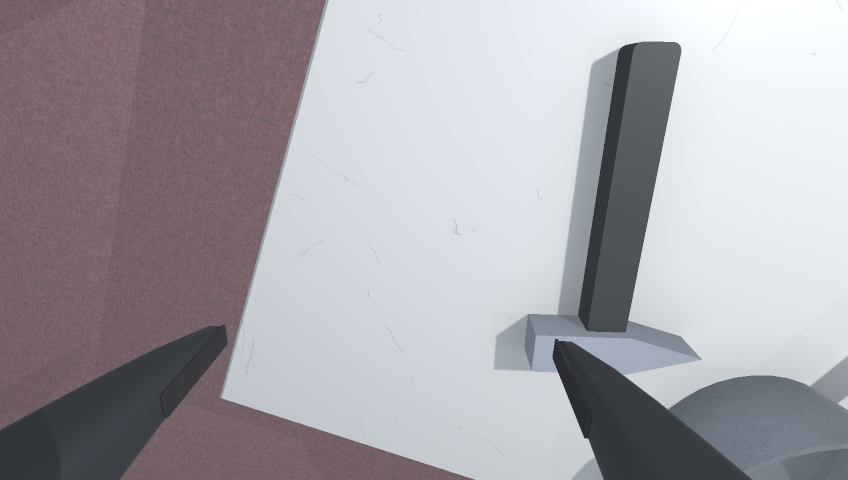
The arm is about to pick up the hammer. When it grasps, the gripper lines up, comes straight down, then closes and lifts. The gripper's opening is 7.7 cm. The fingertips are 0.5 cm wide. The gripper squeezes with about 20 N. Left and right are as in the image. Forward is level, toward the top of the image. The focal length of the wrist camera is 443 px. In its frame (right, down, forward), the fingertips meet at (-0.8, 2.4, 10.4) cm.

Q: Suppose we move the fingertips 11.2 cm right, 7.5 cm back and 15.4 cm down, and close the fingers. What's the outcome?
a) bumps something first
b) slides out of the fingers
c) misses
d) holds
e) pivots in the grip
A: d

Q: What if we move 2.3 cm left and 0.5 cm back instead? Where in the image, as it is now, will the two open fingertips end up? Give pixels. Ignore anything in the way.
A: (137, 349) and (455, 363)
